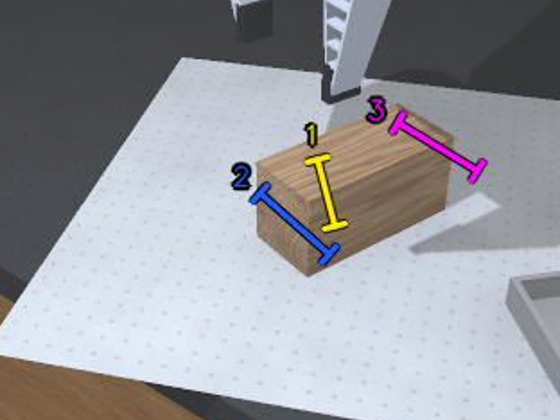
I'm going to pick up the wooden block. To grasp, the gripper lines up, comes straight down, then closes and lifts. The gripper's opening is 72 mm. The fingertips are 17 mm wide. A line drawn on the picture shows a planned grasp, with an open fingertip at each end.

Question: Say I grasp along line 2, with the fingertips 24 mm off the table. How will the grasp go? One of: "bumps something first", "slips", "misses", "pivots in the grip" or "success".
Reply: success
